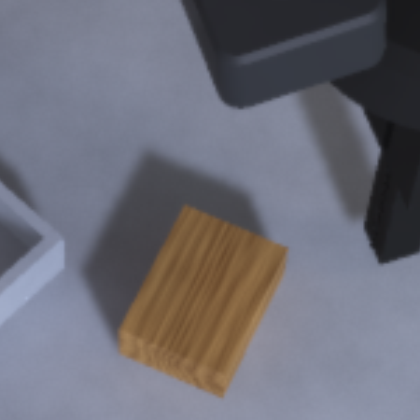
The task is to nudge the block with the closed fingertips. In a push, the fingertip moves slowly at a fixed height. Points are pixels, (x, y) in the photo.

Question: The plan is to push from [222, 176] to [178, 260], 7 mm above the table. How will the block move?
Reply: It slides, and turns counterclockwise by about 25° (seen from above).
